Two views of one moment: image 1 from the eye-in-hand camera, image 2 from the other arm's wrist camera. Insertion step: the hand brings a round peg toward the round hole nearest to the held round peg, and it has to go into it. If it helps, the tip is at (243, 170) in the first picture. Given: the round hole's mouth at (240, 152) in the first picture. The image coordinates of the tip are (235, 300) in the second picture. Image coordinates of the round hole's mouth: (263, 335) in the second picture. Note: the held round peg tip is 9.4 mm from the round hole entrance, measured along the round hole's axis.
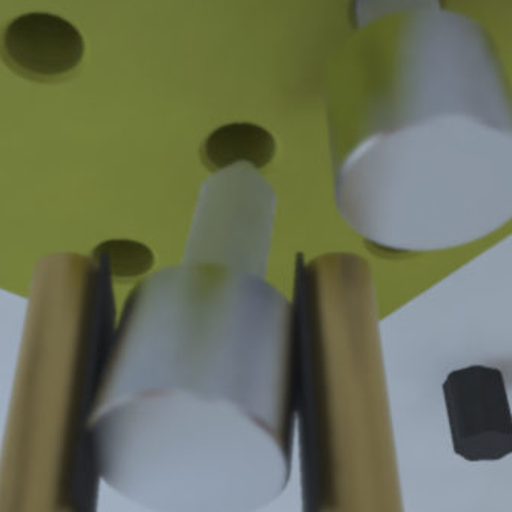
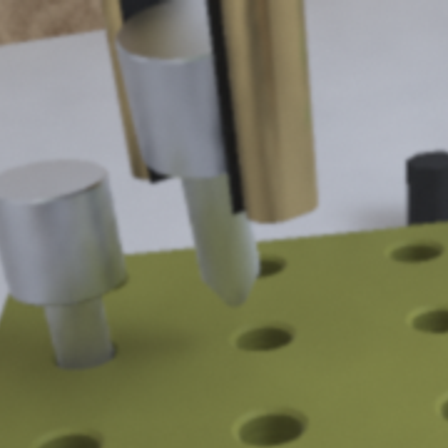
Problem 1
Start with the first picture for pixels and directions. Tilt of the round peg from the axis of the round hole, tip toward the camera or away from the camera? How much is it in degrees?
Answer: 9° away
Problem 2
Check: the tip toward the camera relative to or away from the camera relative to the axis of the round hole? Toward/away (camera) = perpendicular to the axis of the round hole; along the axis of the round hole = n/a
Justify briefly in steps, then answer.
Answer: The first picture: tip at (243, 170), round hole at (240, 152)
The second picture: tip at (235, 300), round hole at (263, 335)
Let g be the gap along the axis, d the offset away from the first picture's camera, and s the offset to the right in the first picture
s ≈ 0.4 mm
In the first picture it looks 2.9 mm out along the axis: 0.71 g + 0.7 d = 2.9
In the second picture it looks -4.6 mm across the axis (right is positive): 0.8 d - 0.6 s = -4.6
Solving: g = 9.5 mm, d = -5.4 mm
Answer: Toward
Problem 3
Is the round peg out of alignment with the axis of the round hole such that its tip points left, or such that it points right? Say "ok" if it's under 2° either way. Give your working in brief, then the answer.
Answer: Tip at (243, 170)
50 mm back along its center line: (189, 443)
If it were straight, that would be at (247, 481)
The difference has a component of 57.0 px left
At about 8.74 px/mm, that's 57.0 / 8.74 = 6.5 mm
Its tail end leans asin(6.5 / 50) = 7° that way, so its tip points right
Answer: Right
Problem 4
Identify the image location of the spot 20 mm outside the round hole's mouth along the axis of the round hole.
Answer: (241, 246)
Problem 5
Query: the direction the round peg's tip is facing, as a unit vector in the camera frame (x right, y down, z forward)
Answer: [0.13, -0.60, 0.79]
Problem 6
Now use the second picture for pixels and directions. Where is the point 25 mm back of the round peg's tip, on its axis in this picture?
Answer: (214, 184)
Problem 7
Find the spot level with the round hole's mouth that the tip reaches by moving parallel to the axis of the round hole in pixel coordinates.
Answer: (241, 344)
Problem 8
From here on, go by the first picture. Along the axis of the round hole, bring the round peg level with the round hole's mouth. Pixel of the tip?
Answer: (242, 128)
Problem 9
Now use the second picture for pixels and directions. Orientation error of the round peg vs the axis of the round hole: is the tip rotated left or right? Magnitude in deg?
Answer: 3° right
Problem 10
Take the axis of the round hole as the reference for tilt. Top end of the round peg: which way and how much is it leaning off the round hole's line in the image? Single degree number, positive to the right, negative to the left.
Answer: -3°
